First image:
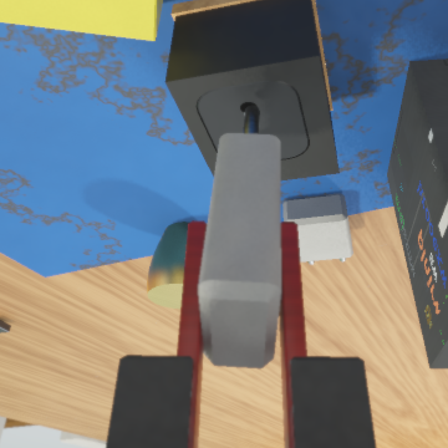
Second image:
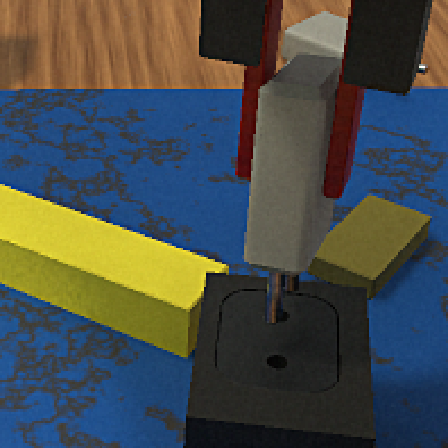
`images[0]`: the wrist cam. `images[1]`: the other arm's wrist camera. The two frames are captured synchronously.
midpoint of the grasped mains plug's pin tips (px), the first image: (251, 134)
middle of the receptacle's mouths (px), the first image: (255, 126)
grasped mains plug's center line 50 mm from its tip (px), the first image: (242, 279)
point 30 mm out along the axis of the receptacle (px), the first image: (256, 208)
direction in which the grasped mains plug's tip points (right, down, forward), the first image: [0.05, -0.62, 0.78]
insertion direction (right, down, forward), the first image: [0.00, -0.75, 0.66]
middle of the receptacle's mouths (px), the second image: (278, 338)
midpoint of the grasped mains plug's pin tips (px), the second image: (281, 304)
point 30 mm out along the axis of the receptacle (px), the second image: (290, 245)
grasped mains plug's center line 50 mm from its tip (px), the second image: (302, 123)
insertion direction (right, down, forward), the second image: [-0.01, 0.80, 0.61]
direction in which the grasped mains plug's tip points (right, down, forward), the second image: [-0.03, 0.89, 0.45]
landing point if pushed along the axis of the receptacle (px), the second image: (278, 325)
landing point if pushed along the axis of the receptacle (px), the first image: (251, 116)
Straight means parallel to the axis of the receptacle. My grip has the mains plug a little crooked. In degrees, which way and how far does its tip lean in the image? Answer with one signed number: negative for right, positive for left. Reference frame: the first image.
-3°
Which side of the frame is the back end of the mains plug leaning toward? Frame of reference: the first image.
Left
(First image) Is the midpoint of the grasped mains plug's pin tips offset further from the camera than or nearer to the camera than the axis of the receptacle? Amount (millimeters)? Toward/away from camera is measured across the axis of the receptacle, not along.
nearer, 5.1 mm
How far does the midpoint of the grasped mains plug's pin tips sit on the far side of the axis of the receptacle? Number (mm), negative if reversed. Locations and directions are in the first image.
-5.1
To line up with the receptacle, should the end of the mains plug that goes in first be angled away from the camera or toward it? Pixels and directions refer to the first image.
toward
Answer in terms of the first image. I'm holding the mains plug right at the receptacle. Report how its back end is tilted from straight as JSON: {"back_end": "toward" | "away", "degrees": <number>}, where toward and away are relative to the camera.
{"back_end": "toward", "degrees": 10}
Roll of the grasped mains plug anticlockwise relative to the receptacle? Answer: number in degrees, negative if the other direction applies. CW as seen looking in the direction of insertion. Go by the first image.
-14
